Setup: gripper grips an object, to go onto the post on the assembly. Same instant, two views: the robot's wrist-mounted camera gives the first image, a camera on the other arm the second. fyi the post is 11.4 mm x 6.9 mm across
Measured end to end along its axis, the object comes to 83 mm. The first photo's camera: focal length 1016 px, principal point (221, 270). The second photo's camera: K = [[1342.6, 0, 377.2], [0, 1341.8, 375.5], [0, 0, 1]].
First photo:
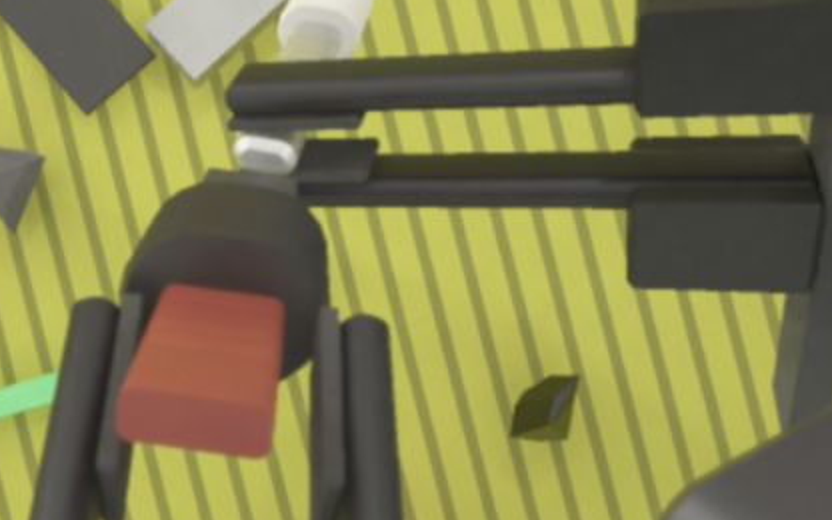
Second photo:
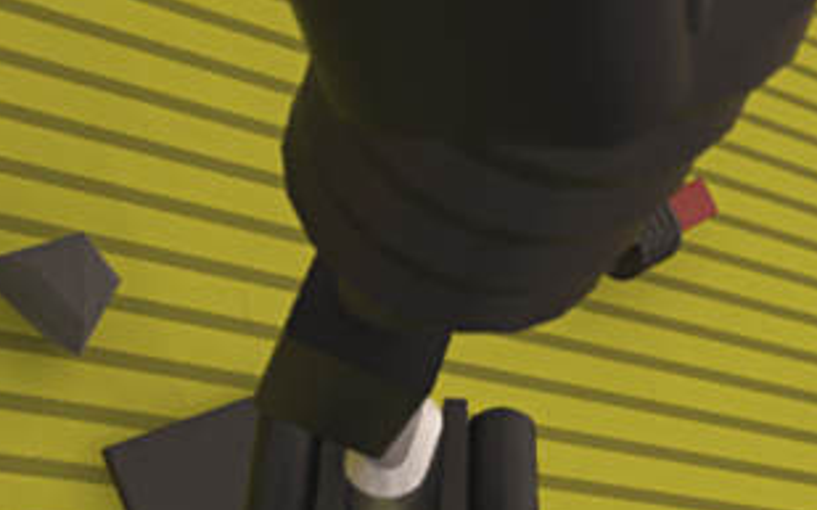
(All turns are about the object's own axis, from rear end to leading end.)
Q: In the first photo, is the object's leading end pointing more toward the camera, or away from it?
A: Away
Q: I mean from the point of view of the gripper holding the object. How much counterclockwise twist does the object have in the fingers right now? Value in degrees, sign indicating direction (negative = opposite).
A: -3
